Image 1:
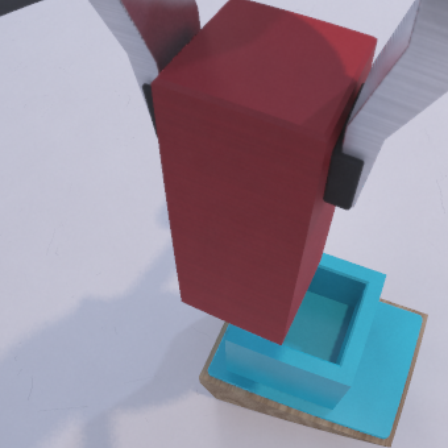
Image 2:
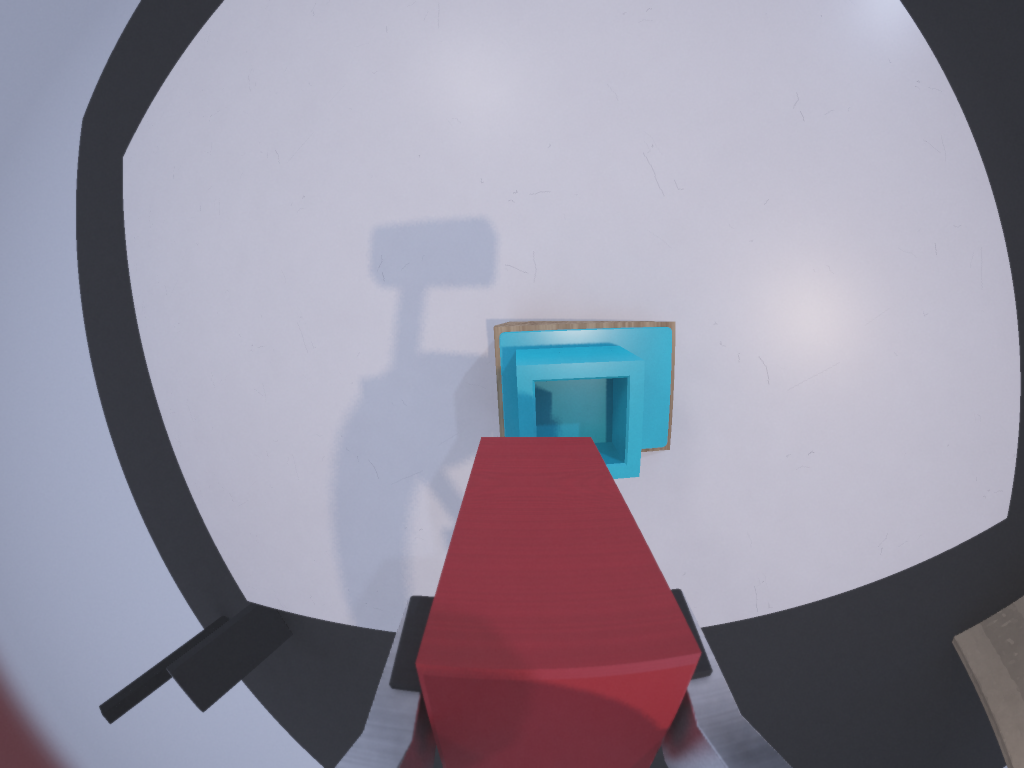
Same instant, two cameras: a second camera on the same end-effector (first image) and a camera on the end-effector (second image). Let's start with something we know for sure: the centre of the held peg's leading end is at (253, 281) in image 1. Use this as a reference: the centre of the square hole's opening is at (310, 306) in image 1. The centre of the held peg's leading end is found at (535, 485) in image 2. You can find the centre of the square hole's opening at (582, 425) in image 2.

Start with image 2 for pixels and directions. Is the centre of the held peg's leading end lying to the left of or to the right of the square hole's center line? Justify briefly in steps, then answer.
Tip at (535, 485), square hole at (582, 425)
Gap along the axis ≈ 30.7 mm
Pushed straight in, it lands at (532, 453)
Its miss has a component of 55.7 px left
Scale that way ≈ 2.28 px/mm
Offset = 55.7 / 2.28 = 24.4 mm
Final answer: Left

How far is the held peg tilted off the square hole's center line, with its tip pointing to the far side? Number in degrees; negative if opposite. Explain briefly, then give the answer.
If it were straight, the held peg would be seen about 28° from end-on
It's seen about 25° from end-on
Its rear end leans 28 - 25 = 3° to the near side, so its tip points to the far side
Final answer: 3

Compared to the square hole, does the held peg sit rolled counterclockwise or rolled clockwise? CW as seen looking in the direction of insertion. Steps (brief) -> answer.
Across its tip, its midline runs from (485, 485) to (584, 485)
Matched to the square hole, that would run from (485, 487) to (584, 483)
So it's rolled about 3° clockwise
Final answer: Clockwise

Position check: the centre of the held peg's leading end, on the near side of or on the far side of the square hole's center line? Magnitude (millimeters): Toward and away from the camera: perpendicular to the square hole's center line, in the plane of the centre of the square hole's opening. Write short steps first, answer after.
Image 2: tip at (535, 485), square hole at (582, 425)
Image 1: tip at (253, 281), square hole at (310, 306)
Let g be the gap along the axis, d the offset away from image 2's camera, and s the offset to the right in image 2
s ≈ -24.4 mm
In image 2 it looks 13.2 mm out along the axis: 0.36 g + 0.92 d + 0.18 s = 13.2
In image 1 it looks 2.6 mm out along the axis: 0.41 g - 0.9 d + 0.16 s = 2.6
Solving: g = 31.1 mm, d = 6.9 mm
Final answer: Far side, 6.9 mm

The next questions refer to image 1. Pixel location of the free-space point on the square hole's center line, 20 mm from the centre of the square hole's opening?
(316, 286)

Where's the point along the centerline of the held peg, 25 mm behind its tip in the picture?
(256, 245)

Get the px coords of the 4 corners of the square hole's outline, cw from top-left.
(282, 253), (367, 283), (339, 364), (248, 330)

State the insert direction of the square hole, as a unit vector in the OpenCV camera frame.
[-0.02, 0.59, 0.81]

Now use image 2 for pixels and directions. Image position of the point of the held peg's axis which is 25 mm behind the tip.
(538, 518)

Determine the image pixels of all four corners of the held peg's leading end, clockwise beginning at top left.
(484, 438), (587, 438), (581, 527), (487, 527)

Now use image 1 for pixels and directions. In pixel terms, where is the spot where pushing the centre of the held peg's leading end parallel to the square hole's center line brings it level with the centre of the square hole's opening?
(251, 313)

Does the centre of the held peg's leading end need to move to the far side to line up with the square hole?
Yes

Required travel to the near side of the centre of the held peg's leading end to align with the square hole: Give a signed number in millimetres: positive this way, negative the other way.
-8.1
